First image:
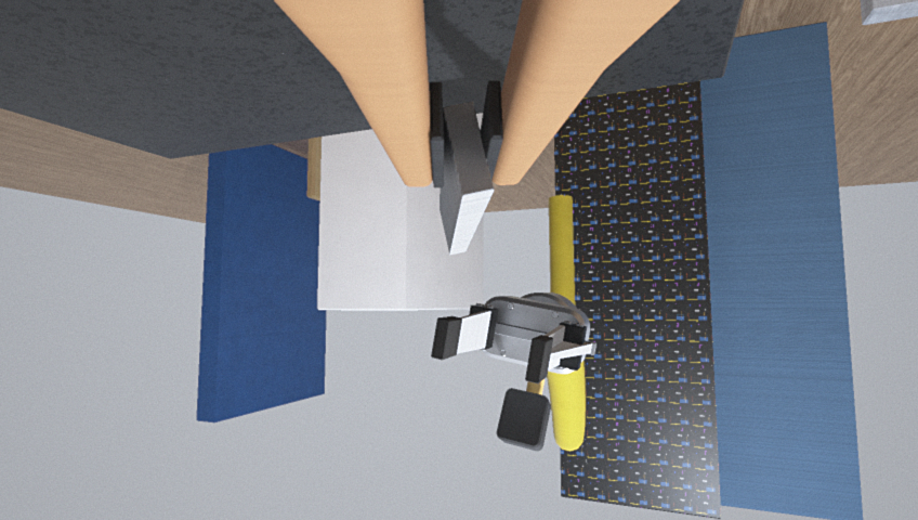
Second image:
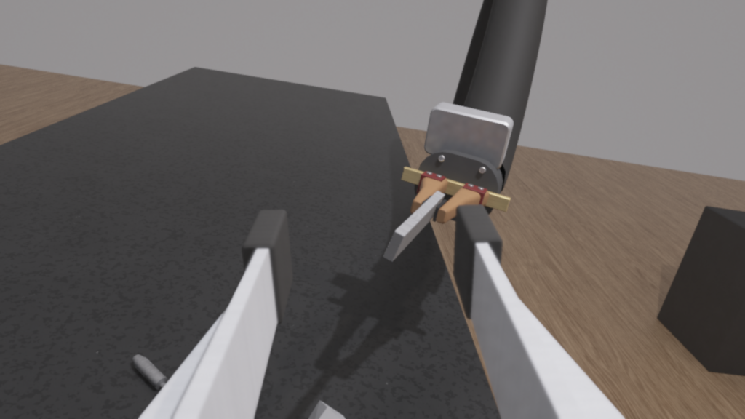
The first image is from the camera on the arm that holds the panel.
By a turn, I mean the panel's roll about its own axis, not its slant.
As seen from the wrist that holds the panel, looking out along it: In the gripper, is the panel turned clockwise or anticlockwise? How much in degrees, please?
Anticlockwise, 11 degrees
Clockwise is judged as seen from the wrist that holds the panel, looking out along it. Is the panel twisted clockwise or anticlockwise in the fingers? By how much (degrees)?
Anticlockwise, 11 degrees
